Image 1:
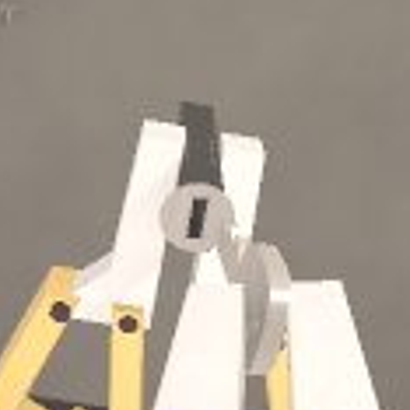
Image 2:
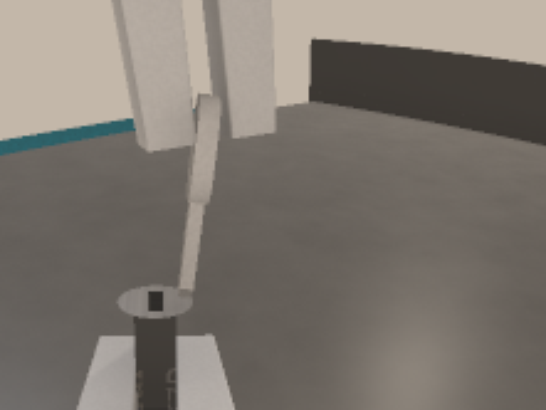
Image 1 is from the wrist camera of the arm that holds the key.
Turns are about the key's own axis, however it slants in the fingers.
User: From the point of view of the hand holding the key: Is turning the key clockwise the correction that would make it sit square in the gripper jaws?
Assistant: no
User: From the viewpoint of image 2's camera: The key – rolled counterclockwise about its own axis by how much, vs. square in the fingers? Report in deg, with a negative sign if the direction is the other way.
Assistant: -16
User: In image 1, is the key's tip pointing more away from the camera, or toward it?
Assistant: away
